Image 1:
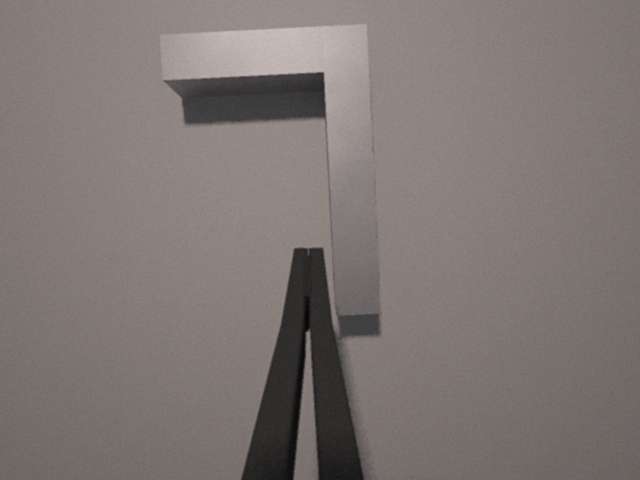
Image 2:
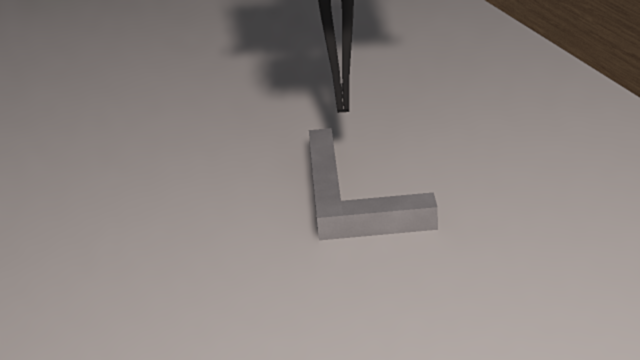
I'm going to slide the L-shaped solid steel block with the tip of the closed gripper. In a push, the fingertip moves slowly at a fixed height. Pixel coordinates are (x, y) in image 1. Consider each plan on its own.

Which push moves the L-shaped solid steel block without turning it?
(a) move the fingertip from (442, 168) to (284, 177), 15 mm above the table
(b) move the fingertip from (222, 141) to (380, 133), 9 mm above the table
(b)

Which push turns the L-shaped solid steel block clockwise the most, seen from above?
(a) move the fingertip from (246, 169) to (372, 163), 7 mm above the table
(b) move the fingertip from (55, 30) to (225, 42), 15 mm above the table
(b)

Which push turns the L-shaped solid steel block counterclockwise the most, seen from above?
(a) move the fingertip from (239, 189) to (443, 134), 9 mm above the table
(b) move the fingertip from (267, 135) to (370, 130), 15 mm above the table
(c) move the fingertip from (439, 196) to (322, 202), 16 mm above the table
(a)
